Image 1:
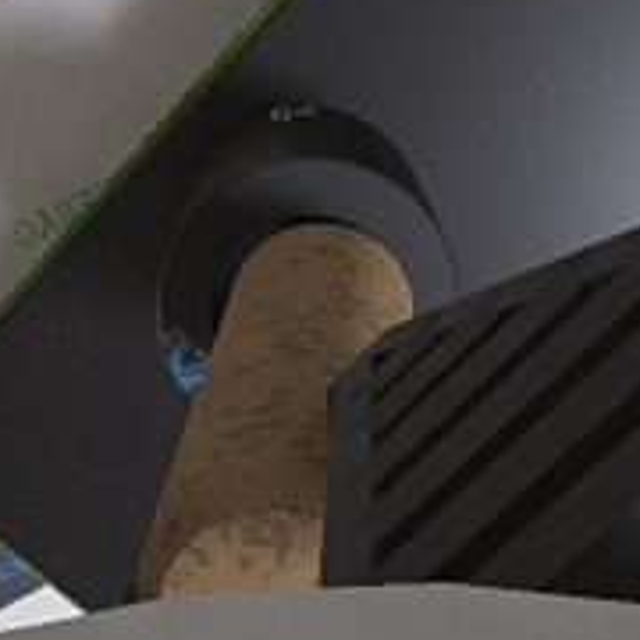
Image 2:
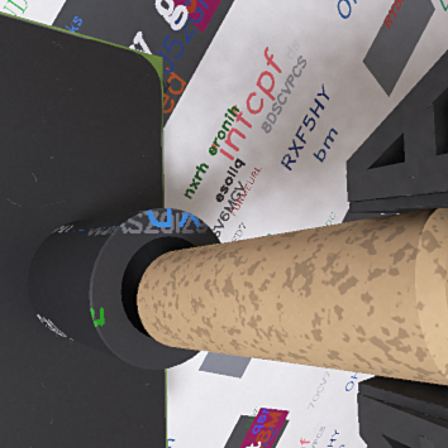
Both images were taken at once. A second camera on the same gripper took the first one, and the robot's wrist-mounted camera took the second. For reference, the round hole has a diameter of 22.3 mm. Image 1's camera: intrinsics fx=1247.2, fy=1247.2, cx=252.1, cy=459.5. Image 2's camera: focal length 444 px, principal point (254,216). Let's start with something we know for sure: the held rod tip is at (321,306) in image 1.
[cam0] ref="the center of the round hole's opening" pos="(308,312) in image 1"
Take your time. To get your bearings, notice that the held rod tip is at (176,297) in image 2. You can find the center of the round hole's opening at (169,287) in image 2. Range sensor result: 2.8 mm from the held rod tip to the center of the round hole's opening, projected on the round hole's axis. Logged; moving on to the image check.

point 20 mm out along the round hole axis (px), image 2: (225,293)
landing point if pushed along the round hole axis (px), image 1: (321,299)
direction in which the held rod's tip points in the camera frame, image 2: [-0.66, 0.14, 0.74]
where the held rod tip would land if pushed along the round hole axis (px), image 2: (169,296)
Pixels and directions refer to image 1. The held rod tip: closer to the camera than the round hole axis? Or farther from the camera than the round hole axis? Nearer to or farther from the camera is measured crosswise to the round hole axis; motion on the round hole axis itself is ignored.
closer
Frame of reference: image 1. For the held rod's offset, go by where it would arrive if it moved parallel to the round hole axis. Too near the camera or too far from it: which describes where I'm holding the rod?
Too near the camera.
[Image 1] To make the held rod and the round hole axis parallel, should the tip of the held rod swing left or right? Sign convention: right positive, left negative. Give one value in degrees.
-4
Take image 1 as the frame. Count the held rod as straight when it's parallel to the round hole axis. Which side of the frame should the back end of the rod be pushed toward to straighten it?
Right
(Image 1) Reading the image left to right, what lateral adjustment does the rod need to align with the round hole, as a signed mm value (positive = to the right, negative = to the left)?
-1.5 mm
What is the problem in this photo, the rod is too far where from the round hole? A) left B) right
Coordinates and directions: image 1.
B
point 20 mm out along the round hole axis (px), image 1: (309,368)
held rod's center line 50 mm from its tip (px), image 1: (291,525)
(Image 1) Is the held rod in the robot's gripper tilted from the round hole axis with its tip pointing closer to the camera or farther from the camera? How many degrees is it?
closer, 3°
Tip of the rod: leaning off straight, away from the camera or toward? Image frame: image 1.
Toward
